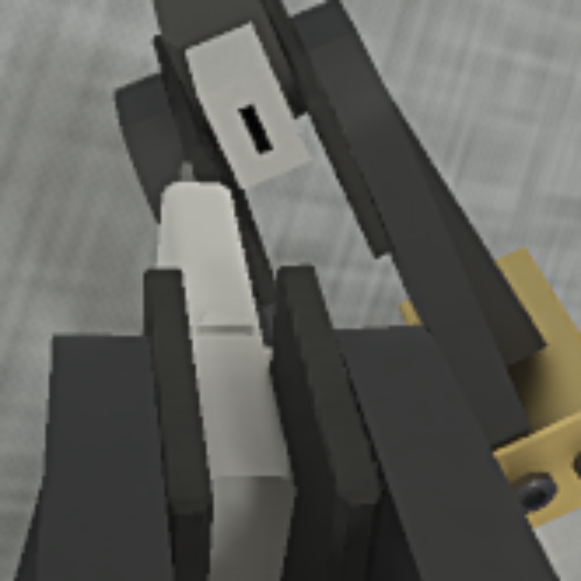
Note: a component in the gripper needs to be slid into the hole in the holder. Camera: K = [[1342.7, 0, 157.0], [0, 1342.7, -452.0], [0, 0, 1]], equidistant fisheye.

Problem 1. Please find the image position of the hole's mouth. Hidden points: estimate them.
(255, 129)
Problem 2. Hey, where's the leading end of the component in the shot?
(184, 185)
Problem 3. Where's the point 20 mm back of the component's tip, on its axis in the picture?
(205, 324)
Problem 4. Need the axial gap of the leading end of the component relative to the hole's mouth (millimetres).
4 mm
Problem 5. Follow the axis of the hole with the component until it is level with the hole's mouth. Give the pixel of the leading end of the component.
(178, 160)
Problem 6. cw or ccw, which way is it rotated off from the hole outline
cw
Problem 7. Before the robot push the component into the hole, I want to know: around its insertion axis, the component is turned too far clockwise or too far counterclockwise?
Too far clockwise
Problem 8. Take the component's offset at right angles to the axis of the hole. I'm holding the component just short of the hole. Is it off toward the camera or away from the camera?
It's off away from the camera.
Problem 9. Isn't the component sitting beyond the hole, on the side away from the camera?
Yes
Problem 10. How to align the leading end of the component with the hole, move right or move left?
right
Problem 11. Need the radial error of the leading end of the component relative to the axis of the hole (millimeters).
7 mm
